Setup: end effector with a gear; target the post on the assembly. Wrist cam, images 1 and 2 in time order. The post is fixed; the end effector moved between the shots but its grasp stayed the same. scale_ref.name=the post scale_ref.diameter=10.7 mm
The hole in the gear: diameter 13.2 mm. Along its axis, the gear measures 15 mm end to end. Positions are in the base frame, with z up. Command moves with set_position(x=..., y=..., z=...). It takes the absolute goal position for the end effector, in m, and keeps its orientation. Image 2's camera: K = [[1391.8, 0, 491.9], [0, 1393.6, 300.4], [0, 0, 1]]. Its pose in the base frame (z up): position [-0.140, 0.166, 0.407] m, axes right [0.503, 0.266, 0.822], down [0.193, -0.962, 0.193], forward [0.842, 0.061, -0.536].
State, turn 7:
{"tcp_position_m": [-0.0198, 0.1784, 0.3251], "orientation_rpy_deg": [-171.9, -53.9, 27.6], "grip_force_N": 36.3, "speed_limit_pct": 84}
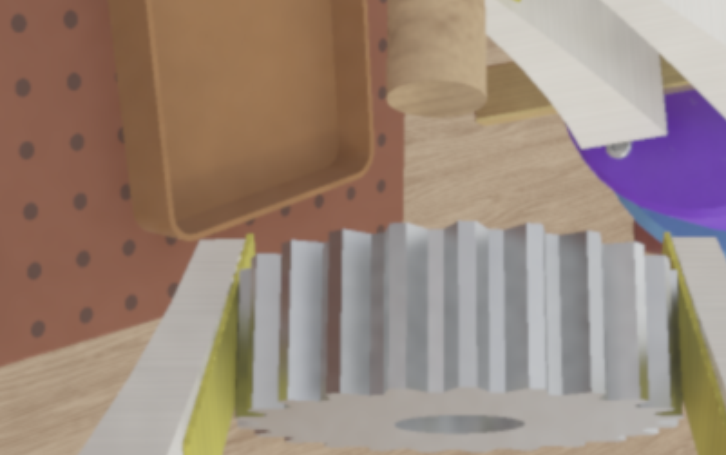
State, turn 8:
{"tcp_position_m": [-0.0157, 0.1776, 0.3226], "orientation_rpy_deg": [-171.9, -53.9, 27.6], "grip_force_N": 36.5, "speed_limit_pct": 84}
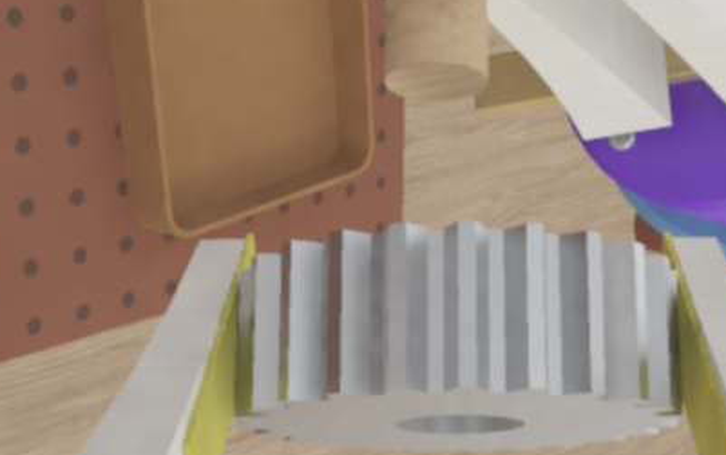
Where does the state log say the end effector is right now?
[-0.0157, 0.1776, 0.3226]

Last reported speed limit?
84%

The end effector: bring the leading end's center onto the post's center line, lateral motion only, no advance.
set_position(x=-0.0188, y=0.1774, z=0.3220)

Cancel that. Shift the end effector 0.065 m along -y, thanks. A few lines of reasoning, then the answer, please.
Now at [-0.0157, 0.1776, 0.3226]
Move by [0.0000, -0.0650, 0.0000]
x: -0.0157 + 0.0000 = -0.0157
y: 0.1776 - 0.0650 = 0.1126
z: 0.3226 + 0.0000 = 0.3226
Answer: set_position(x=-0.0157, y=0.1126, z=0.3226)

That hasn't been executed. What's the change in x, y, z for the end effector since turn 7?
[0.0041, -0.0008, -0.0025]
